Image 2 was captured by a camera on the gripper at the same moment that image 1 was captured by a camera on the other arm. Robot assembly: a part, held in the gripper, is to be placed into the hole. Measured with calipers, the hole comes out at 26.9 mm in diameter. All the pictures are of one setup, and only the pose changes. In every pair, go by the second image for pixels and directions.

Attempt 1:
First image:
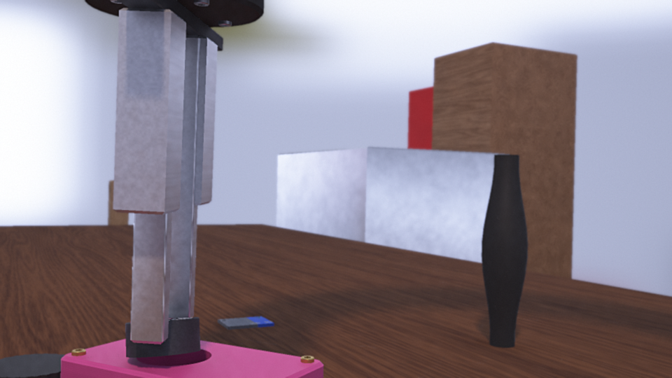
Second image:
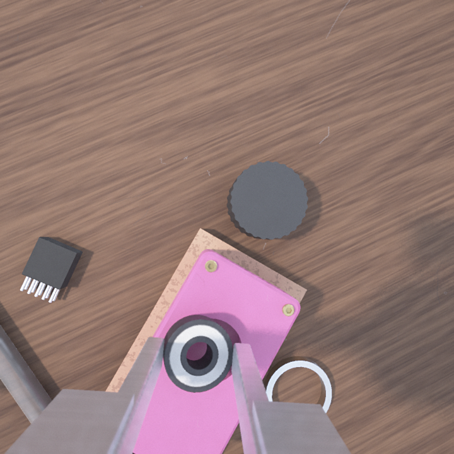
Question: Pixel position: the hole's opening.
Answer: [210, 351]
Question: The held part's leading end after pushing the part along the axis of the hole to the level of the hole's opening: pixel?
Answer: [194, 345]
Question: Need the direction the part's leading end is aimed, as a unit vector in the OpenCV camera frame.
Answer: [-0.25, 0.11, 0.96]
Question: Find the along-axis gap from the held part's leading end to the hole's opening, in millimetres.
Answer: 2.5 mm

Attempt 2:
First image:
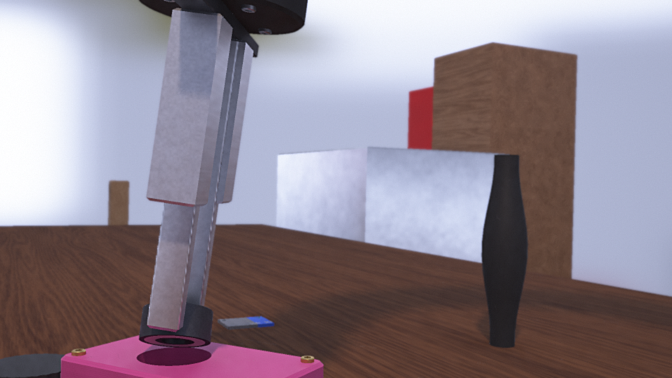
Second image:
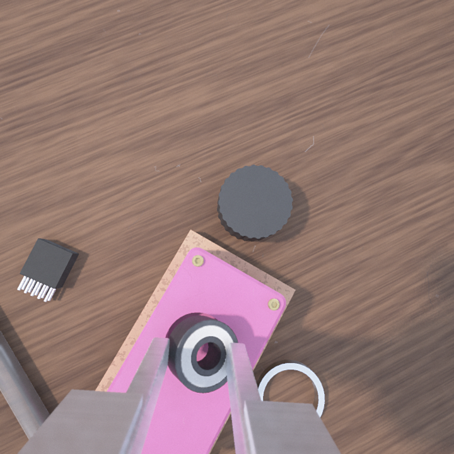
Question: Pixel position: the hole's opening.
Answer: [196, 345]
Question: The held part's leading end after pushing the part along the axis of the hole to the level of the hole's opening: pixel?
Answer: [197, 345]
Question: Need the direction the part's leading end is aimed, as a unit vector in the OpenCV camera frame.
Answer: [-0.46, 0.10, 0.88]
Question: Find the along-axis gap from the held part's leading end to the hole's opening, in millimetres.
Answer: 5.3 mm

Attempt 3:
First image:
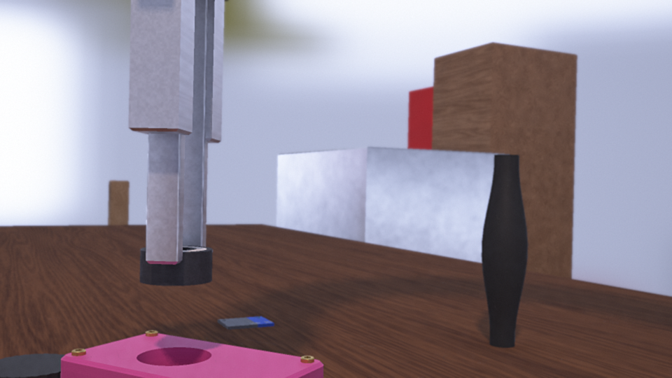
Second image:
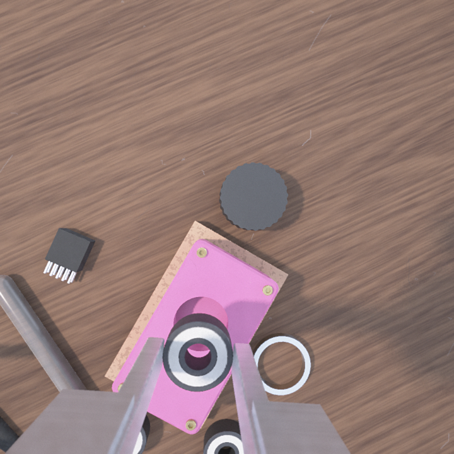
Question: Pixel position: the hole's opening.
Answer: [200, 323]
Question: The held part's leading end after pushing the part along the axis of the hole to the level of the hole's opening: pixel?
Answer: [200, 323]
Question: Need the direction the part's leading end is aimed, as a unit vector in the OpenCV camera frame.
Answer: [-0.05, 0.00, 1.00]
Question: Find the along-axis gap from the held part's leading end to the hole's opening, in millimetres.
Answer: 27.8 mm

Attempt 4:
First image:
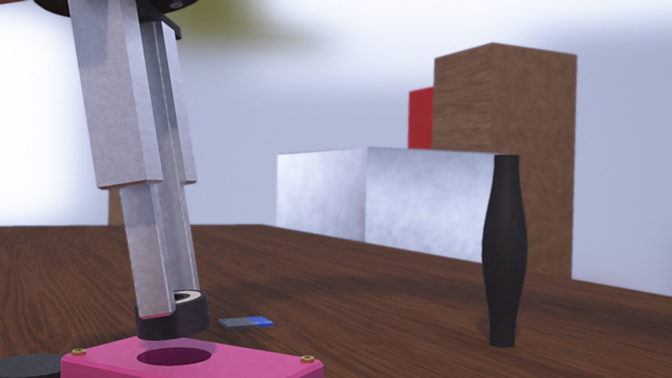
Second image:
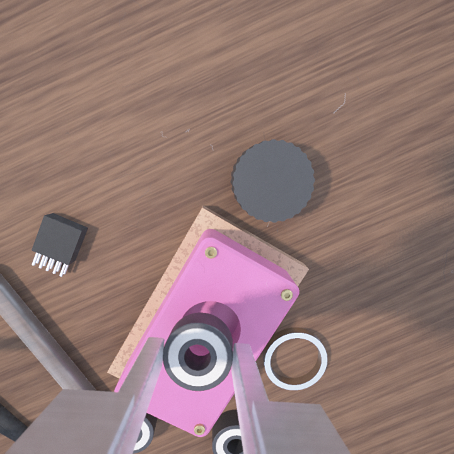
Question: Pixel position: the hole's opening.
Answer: [210, 330]
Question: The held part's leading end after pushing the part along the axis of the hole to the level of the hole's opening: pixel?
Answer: [201, 330]
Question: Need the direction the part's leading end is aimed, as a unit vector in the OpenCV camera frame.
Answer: [0.02, -0.06, 1.00]
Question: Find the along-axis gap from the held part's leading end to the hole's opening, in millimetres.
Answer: 10.4 mm
